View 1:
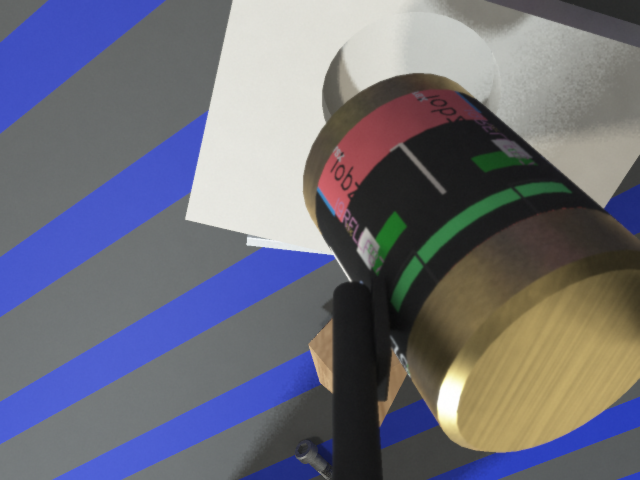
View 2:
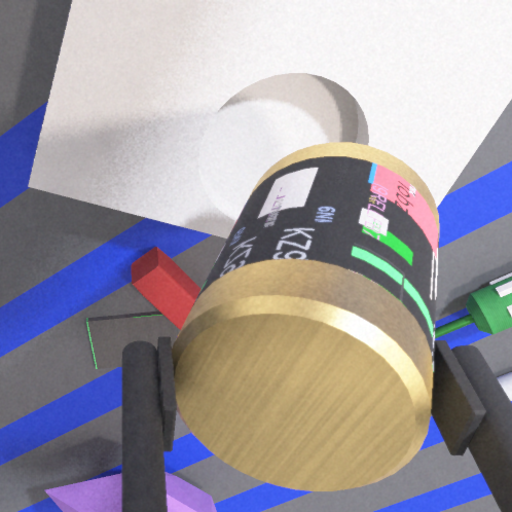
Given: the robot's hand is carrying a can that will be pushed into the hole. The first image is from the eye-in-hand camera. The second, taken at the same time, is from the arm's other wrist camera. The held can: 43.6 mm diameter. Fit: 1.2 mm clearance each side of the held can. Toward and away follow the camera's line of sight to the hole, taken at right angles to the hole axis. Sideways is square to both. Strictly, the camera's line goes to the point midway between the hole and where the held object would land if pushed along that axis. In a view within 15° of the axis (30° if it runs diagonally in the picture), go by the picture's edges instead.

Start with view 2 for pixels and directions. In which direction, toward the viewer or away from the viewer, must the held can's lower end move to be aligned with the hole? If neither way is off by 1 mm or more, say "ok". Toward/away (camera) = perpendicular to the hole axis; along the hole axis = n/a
toward
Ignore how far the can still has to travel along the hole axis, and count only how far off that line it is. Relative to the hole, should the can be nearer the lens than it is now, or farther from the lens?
Nearer
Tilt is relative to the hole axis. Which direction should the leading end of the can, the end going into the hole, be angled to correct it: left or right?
left
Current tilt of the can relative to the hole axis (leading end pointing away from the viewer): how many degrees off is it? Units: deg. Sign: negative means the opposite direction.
12
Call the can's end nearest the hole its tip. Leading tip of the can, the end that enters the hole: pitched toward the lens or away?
Away
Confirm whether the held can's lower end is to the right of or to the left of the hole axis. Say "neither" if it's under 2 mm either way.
right
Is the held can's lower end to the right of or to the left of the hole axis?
right
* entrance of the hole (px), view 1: (410, 99)
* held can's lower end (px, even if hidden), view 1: (392, 161)
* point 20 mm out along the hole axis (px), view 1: (418, 139)
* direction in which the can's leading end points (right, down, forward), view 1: [-0.36, -0.59, 0.72]
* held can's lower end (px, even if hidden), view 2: (337, 226)
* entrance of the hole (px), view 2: (282, 156)
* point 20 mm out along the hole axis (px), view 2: (297, 192)
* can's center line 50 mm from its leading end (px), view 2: (301, 357)
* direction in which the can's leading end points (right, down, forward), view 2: [0.38, -0.57, 0.73]
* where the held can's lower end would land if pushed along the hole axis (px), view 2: (307, 162)
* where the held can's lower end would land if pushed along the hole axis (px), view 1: (383, 92)
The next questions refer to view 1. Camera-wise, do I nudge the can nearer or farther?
farther
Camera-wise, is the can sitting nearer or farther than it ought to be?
nearer
